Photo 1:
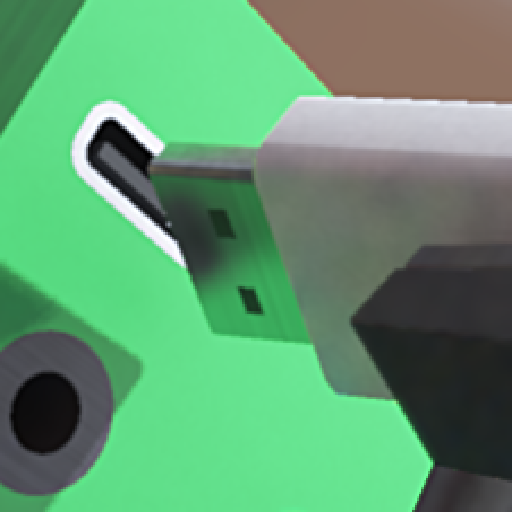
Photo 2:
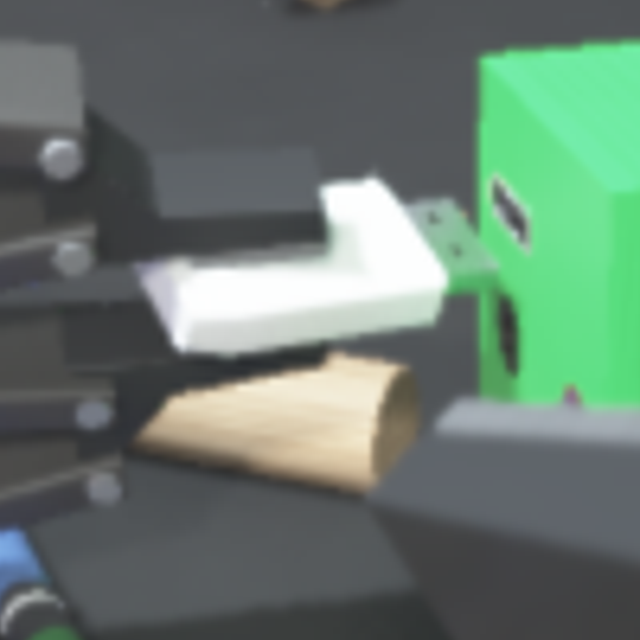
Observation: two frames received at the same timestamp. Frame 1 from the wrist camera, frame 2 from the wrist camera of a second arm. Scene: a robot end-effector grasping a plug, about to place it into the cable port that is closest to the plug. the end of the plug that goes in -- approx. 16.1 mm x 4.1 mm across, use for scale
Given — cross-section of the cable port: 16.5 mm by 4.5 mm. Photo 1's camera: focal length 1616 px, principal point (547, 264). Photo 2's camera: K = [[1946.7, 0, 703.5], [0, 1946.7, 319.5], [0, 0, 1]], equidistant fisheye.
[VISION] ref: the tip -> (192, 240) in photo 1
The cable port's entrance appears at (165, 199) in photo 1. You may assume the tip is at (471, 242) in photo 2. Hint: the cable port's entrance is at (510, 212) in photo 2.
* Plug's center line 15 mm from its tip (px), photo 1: (373, 255)
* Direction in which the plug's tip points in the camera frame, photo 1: [-0.93, -0.07, 0.37]
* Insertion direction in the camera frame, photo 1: [-0.80, -0.01, 0.60]
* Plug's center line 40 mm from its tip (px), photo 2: (204, 278)
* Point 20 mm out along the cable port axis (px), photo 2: (369, 228)
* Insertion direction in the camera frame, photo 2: [0.92, -0.12, 0.36]
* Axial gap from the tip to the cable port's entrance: 5.6 mm
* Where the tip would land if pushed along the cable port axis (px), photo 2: (510, 238)
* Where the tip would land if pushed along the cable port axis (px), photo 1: (142, 240)

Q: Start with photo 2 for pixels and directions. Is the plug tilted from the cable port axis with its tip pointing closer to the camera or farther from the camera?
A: Farther

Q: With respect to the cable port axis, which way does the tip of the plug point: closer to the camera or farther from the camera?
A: Farther

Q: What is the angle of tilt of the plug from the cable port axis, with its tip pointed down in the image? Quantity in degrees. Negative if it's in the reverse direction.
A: -1

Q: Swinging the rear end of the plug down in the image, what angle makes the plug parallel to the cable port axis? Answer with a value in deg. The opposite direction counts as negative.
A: -1

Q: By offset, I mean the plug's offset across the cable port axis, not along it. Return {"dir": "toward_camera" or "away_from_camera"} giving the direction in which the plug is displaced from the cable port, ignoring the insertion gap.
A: {"dir": "away_from_camera"}

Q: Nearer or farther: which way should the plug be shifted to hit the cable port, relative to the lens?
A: Nearer

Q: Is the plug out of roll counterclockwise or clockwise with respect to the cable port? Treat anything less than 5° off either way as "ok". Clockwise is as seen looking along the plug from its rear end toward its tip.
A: Clockwise

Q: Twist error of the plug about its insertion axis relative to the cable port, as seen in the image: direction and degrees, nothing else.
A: clockwise 18°

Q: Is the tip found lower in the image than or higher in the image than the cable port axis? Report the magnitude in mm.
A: Lower, 3.5 mm
